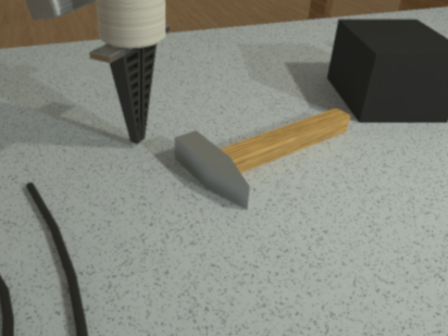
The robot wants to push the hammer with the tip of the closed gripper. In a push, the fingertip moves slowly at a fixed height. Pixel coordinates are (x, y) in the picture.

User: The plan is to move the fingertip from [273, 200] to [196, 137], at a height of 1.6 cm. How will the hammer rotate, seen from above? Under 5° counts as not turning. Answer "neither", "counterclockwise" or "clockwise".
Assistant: counterclockwise
